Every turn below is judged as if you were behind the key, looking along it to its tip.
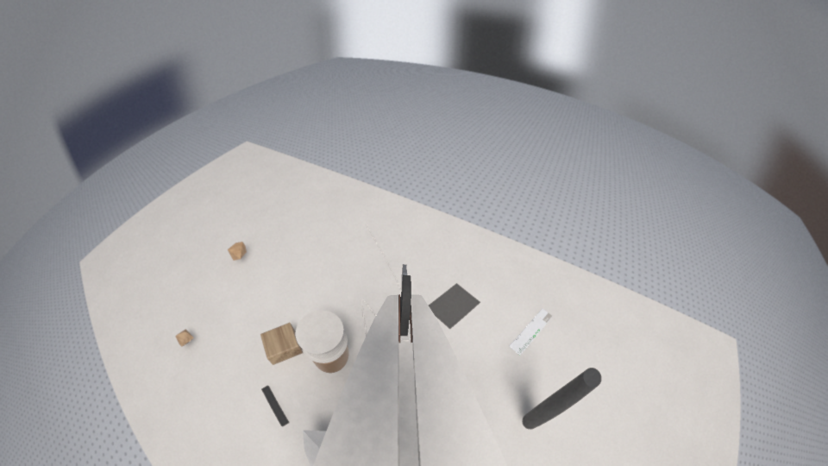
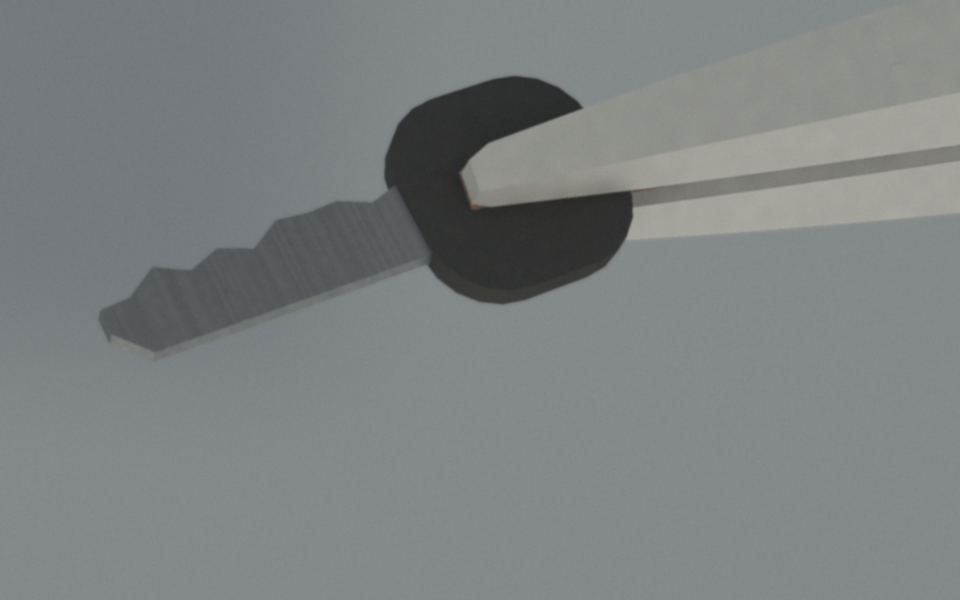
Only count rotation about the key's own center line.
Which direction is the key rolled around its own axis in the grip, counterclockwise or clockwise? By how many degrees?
Clockwise, 5°
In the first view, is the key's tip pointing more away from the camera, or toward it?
Away
